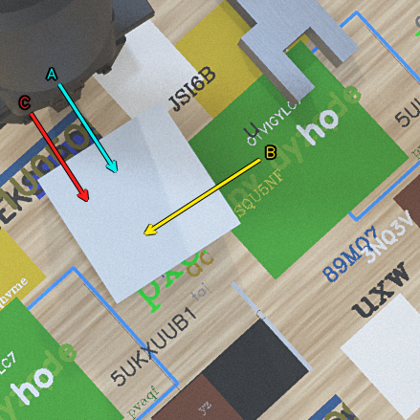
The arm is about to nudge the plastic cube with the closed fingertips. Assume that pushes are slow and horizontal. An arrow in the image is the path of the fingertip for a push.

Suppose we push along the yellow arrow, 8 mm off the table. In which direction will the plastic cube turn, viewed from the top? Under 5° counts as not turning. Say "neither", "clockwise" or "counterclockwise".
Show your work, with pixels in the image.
The push goes from [259, 160] to [146, 233].
In the image, it goes mostly left.
The center of mass is at [137, 206].
The push's line passes below the center of mass.
Pushing left, below the center of mass, turns it clockwise.
Answer: clockwise
